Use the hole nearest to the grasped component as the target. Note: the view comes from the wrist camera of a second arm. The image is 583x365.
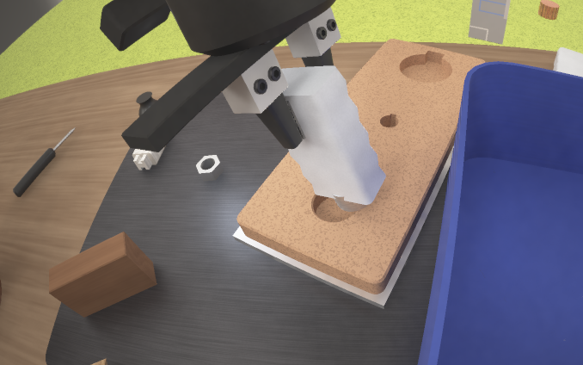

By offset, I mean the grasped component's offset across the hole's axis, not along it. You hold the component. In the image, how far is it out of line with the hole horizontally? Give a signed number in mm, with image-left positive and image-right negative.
-11.2 mm

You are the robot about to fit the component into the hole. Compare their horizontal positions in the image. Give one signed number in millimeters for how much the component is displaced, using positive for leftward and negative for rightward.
-11.2 mm

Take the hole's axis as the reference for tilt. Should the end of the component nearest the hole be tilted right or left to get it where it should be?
left

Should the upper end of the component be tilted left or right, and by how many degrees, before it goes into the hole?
Right, 15.0 degrees

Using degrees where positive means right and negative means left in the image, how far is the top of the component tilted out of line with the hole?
-15.0°

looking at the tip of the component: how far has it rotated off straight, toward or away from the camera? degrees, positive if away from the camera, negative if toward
-4.4°

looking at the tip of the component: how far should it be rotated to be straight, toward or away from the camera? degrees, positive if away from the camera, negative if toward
+4.4°
